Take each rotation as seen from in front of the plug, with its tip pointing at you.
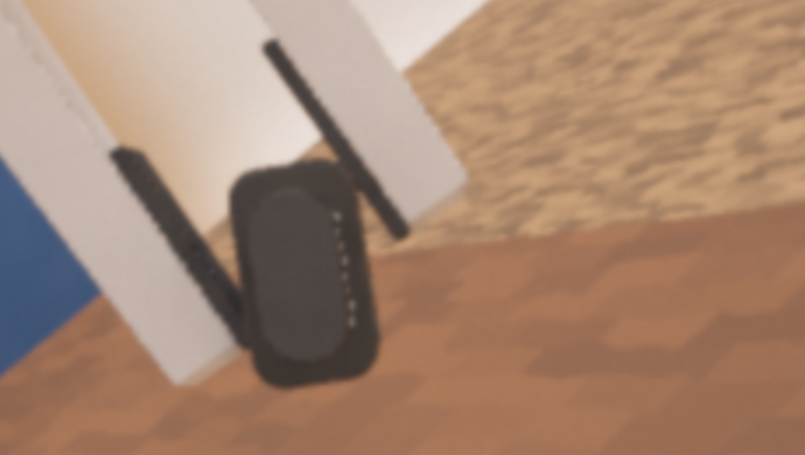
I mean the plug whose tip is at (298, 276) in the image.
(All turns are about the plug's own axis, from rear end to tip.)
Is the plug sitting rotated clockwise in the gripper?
yes
